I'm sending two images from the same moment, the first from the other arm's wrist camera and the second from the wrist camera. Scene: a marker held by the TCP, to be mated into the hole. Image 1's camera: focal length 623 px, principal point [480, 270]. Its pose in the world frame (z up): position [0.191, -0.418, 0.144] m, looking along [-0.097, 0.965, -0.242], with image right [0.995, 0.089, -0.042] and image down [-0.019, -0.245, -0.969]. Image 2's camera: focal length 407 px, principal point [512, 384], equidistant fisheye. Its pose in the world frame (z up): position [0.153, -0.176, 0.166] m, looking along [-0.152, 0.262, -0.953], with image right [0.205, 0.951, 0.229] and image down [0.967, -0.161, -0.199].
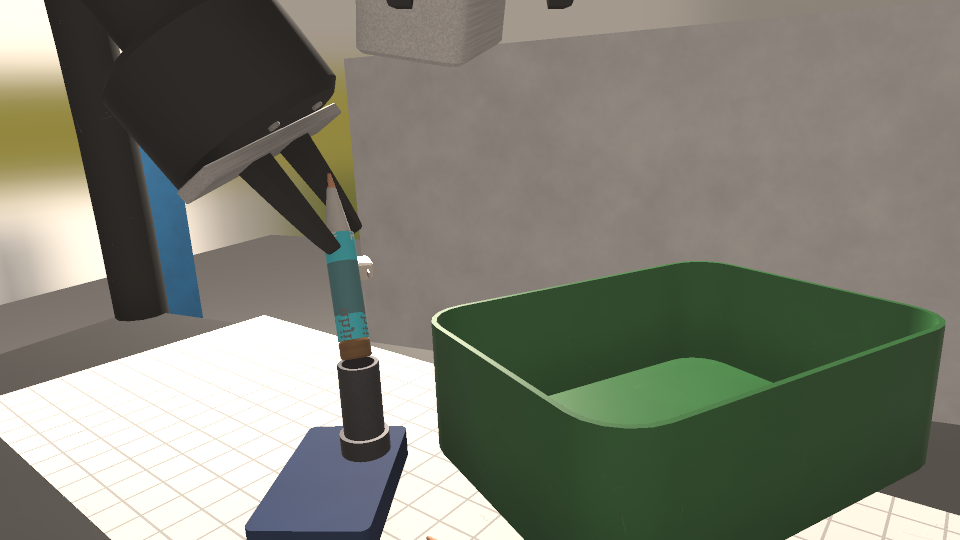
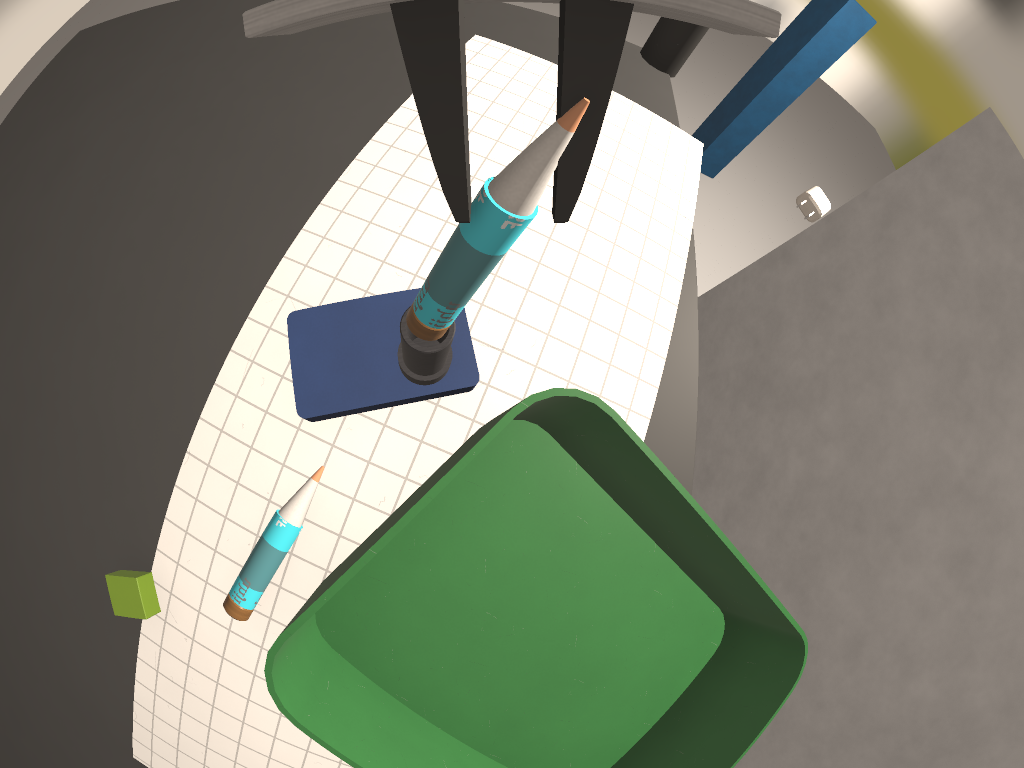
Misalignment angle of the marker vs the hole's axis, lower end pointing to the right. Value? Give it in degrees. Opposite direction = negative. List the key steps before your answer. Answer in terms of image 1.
Lower end at [356, 358]
50 mm back along its center line: [340, 248]
If it were straight, that would be at [346, 248]
The difference has a component of 6.0 px to the left
At about 2.33 px/mm, that's 6.0 / 2.33 = 2.6 mm
Its top leans asin(2.6 / 50) = 3° that way, so its lower end points to the right
Final answer: 3

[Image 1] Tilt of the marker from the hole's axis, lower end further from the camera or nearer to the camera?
nearer
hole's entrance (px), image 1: [357, 362]
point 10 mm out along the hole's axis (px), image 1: [355, 341]
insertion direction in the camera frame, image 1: [0.04, 0.97, 0.24]
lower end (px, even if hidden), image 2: [425, 323]
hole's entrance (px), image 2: [427, 326]
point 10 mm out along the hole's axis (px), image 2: [428, 315]
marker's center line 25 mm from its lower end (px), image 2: [455, 277]
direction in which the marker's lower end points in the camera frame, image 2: [-0.49, 0.39, 0.78]
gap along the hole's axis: 2.3 mm
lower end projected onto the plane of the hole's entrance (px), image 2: [425, 325]
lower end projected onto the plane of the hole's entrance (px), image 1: [357, 363]
